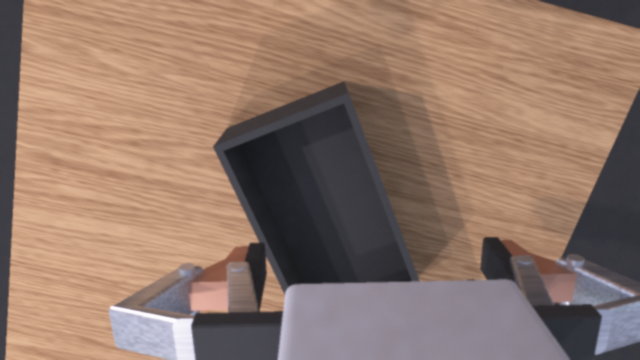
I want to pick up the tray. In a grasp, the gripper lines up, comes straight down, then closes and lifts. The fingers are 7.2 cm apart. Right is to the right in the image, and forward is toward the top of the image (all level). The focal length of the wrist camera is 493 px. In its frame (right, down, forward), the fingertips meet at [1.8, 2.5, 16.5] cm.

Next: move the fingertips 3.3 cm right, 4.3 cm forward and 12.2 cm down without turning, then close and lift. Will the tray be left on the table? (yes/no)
yes
